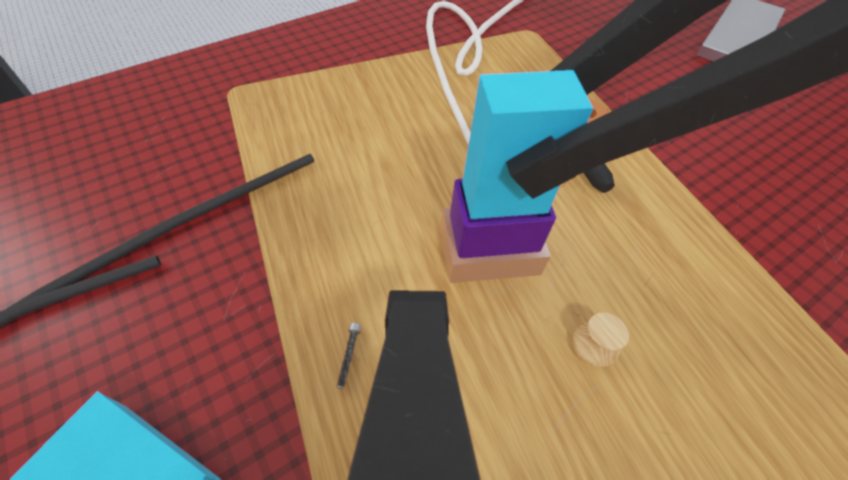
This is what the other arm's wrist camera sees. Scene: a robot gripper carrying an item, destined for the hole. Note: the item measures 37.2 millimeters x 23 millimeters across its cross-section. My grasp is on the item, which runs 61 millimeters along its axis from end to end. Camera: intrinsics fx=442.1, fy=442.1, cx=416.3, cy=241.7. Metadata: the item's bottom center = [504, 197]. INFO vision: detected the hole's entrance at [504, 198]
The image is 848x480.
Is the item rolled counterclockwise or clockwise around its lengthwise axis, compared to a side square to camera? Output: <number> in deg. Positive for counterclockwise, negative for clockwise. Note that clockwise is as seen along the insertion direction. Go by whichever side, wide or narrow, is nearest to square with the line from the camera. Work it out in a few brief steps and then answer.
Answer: Across its bottom, its midline runs from [466, 200] to [541, 194]
Square to the camera, that would run from [467, 187] to [542, 207]
So it's rolled about 25° counterclockwise
Final answer: 25

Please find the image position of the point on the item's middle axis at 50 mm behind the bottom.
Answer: [528, 113]

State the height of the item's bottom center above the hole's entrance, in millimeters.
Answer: 2.2 mm

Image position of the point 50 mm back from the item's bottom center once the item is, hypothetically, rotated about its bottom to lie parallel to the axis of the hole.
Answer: [528, 113]

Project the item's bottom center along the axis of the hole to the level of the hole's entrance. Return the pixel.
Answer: [503, 200]
